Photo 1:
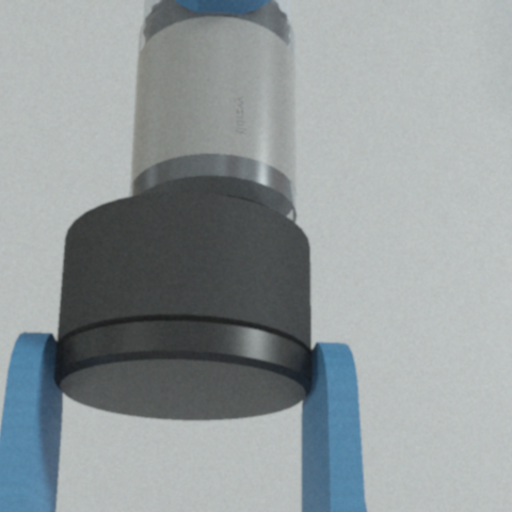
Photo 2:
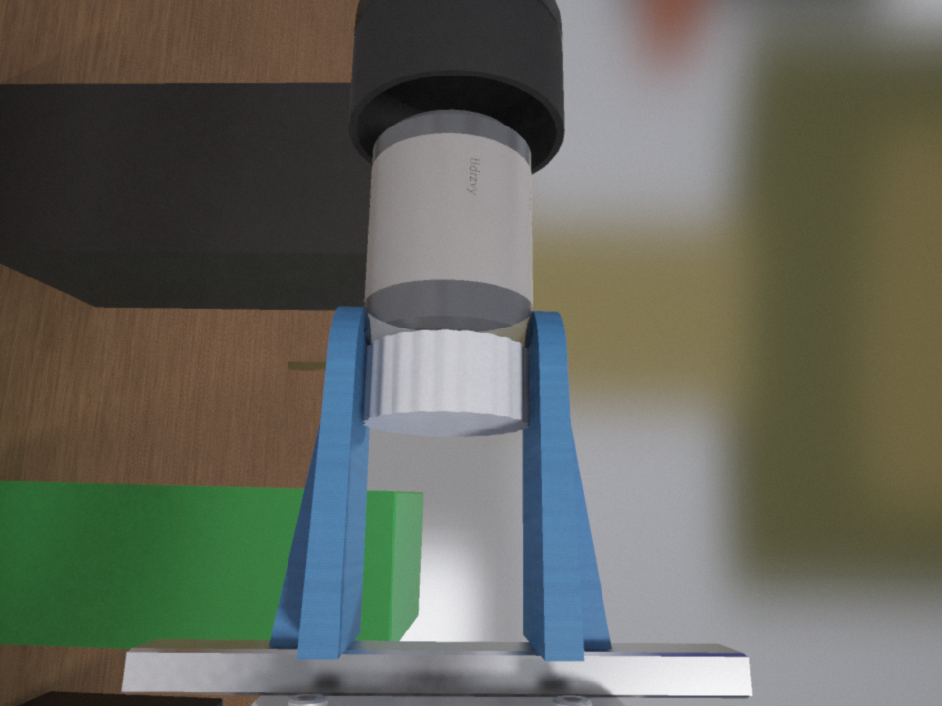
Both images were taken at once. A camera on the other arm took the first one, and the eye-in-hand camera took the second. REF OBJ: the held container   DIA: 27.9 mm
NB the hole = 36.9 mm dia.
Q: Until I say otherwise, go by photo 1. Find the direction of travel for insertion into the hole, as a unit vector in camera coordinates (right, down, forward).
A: [-0.03, 0.97, -0.26]

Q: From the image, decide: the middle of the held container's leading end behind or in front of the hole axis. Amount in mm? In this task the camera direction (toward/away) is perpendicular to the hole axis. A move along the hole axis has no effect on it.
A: Behind, 0.9 mm

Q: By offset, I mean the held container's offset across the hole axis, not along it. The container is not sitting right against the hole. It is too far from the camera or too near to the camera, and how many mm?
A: Too far from the camera, by 0.9 mm.

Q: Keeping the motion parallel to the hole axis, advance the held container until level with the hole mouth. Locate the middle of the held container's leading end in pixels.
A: (211,255)

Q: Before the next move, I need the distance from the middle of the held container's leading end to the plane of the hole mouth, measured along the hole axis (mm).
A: 4.6 mm

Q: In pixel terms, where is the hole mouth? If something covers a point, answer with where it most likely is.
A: (187,252)

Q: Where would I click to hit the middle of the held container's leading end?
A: (212,230)

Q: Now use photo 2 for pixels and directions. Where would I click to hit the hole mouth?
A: (457,138)

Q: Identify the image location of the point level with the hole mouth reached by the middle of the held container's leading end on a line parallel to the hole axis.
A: (452,126)

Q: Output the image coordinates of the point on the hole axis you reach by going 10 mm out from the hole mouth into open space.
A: (456,187)

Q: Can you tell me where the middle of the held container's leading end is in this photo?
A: (452,148)

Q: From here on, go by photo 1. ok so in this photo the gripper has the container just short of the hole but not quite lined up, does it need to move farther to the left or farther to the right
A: farther to the left

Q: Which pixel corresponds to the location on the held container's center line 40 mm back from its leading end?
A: (217,26)

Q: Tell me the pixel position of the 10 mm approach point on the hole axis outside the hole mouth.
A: (189,197)

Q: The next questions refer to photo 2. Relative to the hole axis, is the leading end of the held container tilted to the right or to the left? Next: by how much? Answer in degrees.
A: 0 degrees

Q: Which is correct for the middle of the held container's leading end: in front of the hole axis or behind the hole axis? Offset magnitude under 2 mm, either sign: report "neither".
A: In front
